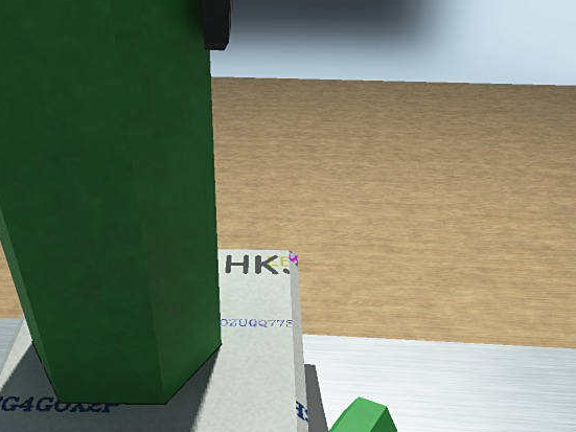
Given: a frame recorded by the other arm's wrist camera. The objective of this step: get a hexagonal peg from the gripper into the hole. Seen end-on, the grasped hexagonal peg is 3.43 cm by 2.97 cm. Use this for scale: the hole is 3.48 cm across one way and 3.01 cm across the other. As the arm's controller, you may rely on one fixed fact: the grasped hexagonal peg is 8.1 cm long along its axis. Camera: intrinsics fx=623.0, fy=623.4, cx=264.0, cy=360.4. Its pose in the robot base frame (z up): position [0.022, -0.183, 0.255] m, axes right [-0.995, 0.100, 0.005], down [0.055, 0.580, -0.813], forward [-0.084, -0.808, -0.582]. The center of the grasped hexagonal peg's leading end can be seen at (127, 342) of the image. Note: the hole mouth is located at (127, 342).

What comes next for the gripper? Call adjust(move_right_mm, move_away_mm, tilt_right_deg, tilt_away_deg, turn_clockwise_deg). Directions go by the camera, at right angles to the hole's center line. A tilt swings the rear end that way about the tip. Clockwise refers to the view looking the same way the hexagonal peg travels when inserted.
adjust(0.0, 0.0, 0, 0, 0)
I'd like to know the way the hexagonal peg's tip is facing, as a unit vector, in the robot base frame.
[0.00, -0.14, -0.99]
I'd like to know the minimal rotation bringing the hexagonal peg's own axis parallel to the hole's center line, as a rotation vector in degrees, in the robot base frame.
[0, 0, 0]
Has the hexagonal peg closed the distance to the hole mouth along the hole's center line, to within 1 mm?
Yes
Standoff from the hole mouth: 0.1 mm
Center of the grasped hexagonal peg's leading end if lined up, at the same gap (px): (127, 342)
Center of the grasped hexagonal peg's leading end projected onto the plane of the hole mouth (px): (127, 342)
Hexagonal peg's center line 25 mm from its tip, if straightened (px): (105, 221)
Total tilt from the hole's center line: 0°
